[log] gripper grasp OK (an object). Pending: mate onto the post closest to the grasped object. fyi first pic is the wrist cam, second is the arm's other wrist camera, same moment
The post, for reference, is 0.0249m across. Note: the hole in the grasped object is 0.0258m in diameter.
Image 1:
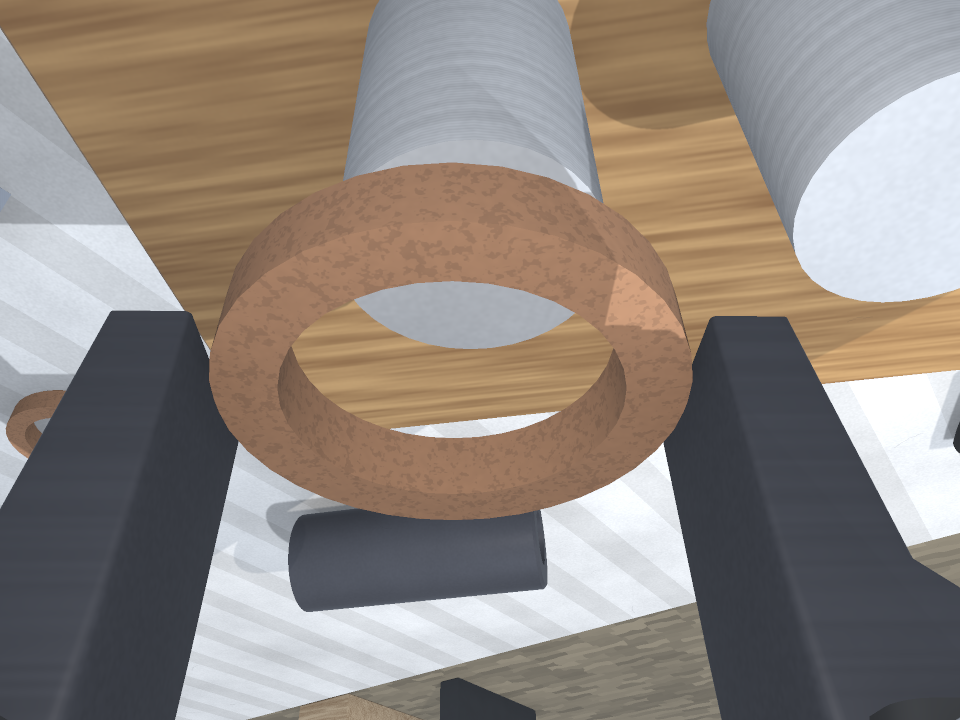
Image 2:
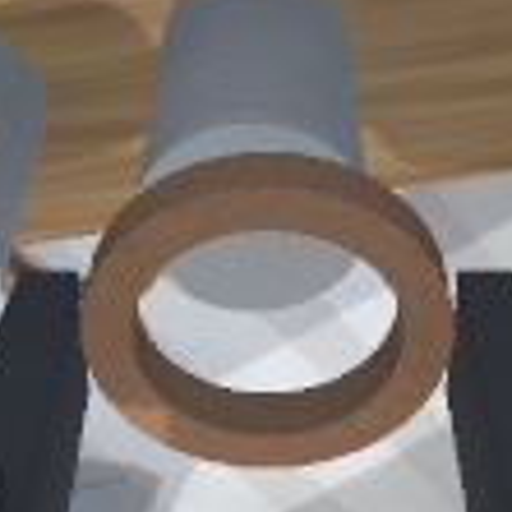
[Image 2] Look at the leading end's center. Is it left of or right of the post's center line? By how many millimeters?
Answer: 2 mm right
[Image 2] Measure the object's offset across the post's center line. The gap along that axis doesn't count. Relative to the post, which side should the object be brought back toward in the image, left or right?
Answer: Left
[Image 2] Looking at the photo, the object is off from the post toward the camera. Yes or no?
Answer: No
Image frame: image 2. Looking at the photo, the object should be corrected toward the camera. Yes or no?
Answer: Yes
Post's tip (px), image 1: (472, 258)
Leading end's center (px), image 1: (453, 346)
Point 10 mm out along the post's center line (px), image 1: (473, 341)
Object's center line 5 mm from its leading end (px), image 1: (453, 396)
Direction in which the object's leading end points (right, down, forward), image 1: [-0.02, -0.76, 0.65]
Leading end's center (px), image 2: (267, 298)
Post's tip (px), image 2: (252, 222)
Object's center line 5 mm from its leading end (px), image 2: (267, 332)
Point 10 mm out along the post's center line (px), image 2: (251, 283)
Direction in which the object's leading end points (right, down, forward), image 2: [0.00, -0.54, 0.84]
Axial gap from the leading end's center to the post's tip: 11 mm
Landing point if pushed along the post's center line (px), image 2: (267, 228)
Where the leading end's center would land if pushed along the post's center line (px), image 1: (454, 252)
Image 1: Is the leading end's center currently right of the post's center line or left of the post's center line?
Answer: Left
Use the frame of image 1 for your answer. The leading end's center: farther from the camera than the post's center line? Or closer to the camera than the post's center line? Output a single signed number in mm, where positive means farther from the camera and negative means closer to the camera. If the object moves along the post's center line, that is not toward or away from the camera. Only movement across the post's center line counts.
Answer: -1
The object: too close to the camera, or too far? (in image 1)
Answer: Too close
